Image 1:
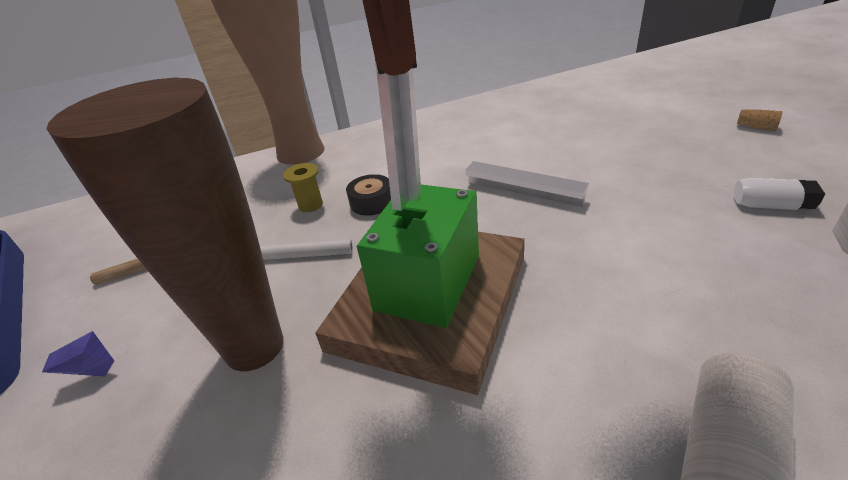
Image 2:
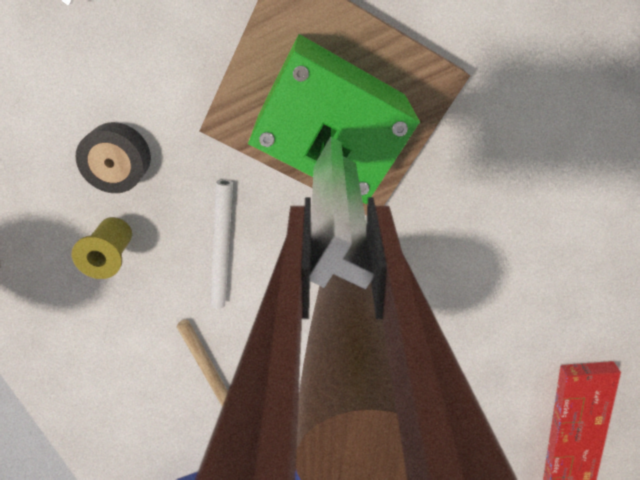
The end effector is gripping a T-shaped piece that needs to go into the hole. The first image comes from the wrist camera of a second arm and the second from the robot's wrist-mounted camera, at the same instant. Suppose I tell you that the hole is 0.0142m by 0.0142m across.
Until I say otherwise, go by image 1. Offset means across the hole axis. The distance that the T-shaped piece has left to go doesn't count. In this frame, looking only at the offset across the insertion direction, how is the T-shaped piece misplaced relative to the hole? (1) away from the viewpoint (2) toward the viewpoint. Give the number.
2
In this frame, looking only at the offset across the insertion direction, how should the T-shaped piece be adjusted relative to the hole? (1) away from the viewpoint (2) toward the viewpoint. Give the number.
1
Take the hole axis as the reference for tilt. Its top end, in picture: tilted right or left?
right
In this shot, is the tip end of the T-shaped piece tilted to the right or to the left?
It's tilted to the left.
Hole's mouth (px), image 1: [406, 217]
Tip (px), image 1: [402, 202]
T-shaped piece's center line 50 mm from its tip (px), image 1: [391, 89]
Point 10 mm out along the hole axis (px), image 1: [403, 199]
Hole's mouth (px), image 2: [331, 149]
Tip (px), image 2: [337, 160]
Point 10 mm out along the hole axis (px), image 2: [331, 158]
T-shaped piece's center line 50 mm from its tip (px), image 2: [341, 215]
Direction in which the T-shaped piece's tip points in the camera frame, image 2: [0.01, -0.44, 0.90]
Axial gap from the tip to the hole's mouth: 10 mm
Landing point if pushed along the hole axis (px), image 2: [337, 150]
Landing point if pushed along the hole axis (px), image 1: [405, 220]
